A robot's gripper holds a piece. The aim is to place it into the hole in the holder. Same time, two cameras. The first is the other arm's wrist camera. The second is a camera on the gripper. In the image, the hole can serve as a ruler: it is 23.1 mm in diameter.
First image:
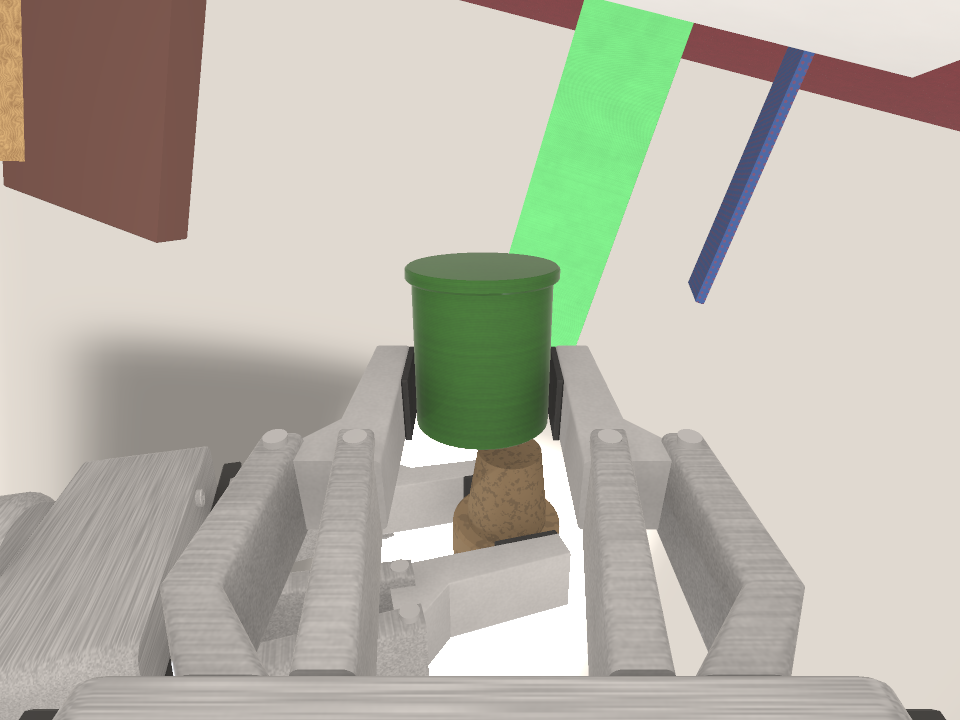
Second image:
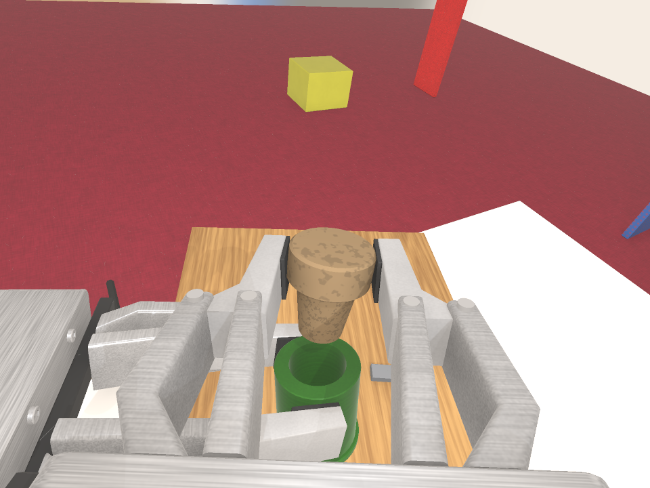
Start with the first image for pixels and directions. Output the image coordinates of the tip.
(509, 449)

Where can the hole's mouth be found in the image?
(482, 418)

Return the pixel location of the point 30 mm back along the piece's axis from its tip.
(505, 531)

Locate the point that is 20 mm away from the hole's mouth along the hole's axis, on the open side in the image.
(482, 482)

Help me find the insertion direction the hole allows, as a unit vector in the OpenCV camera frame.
[0.00, -0.94, -0.33]

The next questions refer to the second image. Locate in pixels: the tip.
(320, 328)

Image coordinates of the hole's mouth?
(317, 362)

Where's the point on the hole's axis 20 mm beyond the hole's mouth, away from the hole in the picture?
(318, 324)

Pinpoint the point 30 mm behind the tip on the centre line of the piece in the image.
(330, 265)

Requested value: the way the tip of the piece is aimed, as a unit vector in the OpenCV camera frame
[-0.13, 0.88, 0.46]

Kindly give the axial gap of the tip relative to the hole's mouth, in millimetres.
11.0 mm

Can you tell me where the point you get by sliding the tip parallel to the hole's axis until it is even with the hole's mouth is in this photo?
(319, 348)

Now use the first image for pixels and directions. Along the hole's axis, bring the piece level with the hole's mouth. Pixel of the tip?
(510, 414)

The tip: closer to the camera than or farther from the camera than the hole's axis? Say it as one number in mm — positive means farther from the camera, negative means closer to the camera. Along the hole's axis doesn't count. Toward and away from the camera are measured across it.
3.0

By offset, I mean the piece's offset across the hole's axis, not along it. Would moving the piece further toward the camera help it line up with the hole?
Yes

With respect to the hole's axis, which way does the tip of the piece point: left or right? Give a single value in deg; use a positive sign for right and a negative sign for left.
1

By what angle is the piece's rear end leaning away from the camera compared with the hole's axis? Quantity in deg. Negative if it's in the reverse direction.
6

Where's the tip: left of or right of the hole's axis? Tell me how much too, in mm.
right, 7.6 mm
